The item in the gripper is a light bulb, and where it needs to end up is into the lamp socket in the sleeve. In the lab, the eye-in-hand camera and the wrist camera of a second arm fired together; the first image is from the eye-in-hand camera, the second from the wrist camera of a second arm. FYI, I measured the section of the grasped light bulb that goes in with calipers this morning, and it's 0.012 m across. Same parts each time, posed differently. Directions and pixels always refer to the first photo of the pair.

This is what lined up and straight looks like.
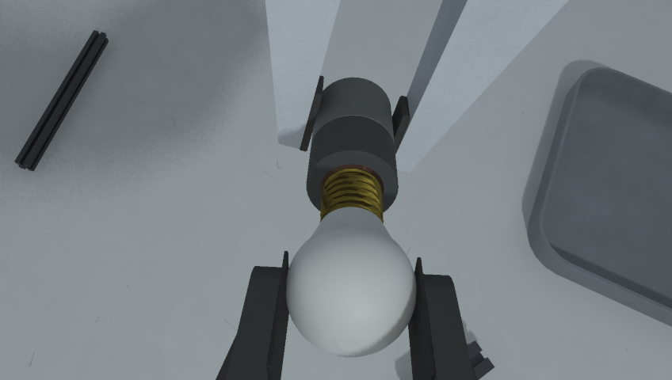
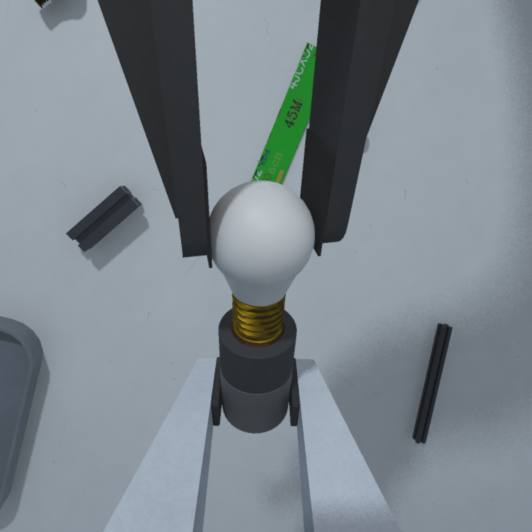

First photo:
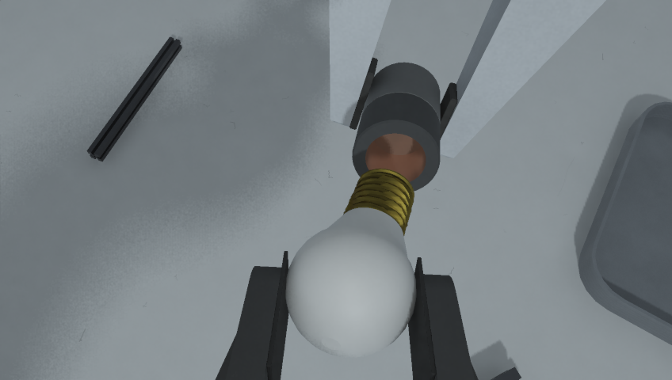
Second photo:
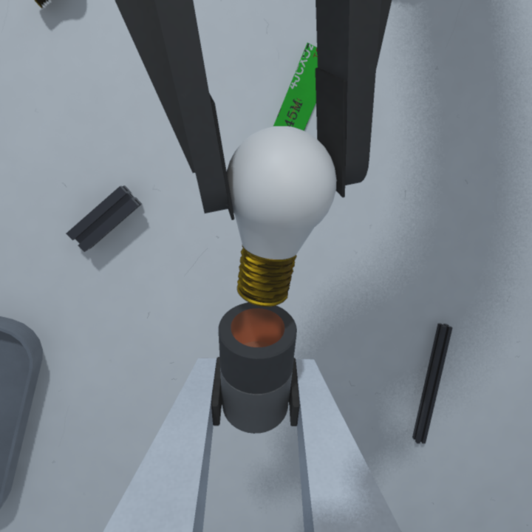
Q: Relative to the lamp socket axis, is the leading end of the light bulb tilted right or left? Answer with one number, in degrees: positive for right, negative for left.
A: +8

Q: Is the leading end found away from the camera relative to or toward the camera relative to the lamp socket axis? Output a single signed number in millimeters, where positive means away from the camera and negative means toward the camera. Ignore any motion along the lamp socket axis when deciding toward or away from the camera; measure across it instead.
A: +1.4

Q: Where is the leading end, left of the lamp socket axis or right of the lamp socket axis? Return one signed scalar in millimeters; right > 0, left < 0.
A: -1.1
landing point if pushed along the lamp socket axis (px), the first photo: (389, 164)
